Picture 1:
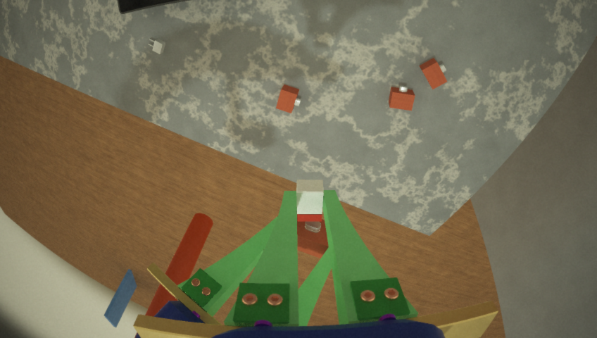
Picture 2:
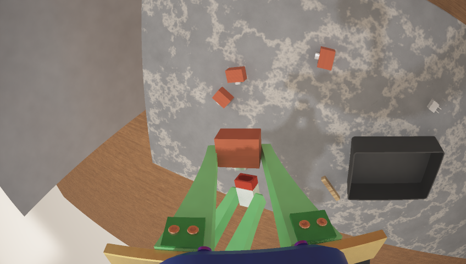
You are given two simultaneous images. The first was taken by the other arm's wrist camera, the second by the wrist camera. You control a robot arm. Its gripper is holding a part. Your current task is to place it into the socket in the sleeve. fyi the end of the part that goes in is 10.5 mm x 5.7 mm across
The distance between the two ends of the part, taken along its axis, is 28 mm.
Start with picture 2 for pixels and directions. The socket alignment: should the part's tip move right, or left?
right

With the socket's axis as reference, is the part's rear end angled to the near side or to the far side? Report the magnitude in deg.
1° to the far side

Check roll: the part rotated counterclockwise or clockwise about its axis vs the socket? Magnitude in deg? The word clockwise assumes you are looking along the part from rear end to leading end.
19° counterclockwise

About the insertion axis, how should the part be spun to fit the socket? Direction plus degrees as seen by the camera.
CW 19°

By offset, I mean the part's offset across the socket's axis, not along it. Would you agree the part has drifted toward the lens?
No

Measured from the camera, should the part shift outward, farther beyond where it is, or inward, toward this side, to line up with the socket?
Inward

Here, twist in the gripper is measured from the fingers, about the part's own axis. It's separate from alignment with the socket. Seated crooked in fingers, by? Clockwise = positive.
+13°

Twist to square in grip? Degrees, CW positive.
-13°

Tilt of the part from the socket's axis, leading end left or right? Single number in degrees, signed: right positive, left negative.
-6

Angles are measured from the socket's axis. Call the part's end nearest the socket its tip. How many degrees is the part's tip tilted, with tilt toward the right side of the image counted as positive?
-6°
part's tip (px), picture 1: (313, 223)
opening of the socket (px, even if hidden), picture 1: (309, 215)
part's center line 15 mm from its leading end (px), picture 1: (311, 234)
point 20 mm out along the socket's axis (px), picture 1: (309, 232)
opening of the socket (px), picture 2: (245, 177)
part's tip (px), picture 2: (240, 168)
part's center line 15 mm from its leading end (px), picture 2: (239, 150)
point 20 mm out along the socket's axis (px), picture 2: (241, 155)
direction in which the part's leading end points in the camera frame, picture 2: [0.08, 0.92, 0.39]
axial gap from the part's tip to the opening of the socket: 8.2 mm
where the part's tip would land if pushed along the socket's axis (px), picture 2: (242, 177)
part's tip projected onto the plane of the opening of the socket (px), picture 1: (313, 215)
